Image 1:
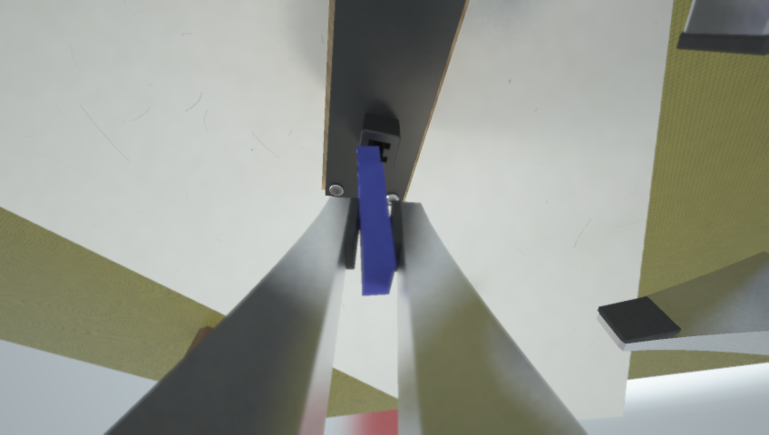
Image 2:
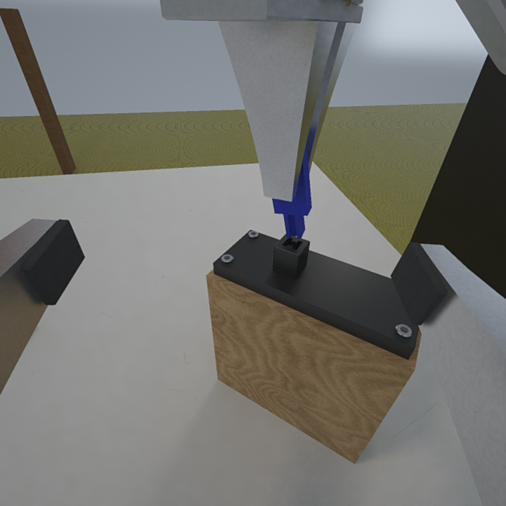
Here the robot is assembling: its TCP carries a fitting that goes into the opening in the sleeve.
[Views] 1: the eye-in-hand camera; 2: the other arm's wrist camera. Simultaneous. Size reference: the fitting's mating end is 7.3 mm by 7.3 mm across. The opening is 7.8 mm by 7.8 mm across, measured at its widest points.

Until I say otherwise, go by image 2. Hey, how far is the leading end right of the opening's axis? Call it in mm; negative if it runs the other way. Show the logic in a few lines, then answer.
Leading end at [296, 234], opening at [292, 243]
Gap along the axis ≈ 3.5 mm
Pushed straight in, it lands at [295, 239]
Its miss has a component of 2.5 px right
Scale that way ≈ 2.04 px/mm
Offset = 2.5 / 2.04 = 1.2 mm
=> 1.2

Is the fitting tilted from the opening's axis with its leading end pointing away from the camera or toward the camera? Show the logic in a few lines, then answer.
If it were straight, the fitting would be seen about 56° from end-on
It's seen about 53° from end-on
Its rear end leans 56 - 53 = 3° toward the camera, so its leading end points away from the camera
=> away

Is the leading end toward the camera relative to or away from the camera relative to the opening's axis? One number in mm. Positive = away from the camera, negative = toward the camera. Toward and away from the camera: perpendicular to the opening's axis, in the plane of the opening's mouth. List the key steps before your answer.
Image 2: leading end at [296, 234], opening at [292, 243]
Image 1: leading end at [367, 154], opening at [378, 151]
Let g be the gap along the axis, d the offset away from image 2's camera, and s the offset to the right in image 2
s ≈ 1.2 mm
In image 2 it looks 4.8 mm out along the axis: 0.81 g + 0.58 d = 4.8
In image 1 it looks -3.5 mm across the axis (right is positive): -0.97 d - 0.24 s = -3.5
Solving: g = 3.6 mm, d = 3.3 mm
=> 3.3

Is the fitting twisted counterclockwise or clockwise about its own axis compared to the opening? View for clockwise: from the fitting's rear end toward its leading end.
counterclockwise

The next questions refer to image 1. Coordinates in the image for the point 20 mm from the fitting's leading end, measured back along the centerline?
[370, 197]

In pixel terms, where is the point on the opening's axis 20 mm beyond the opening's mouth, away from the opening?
[376, 183]

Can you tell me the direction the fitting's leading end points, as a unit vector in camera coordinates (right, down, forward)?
[-0.09, -0.79, 0.61]

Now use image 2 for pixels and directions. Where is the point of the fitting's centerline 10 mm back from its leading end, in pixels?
[293, 217]

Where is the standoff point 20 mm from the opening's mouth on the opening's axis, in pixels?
[296, 207]

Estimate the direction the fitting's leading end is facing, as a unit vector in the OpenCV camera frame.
[0.19, 0.75, 0.63]

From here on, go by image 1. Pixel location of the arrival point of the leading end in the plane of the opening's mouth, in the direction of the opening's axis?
[368, 149]
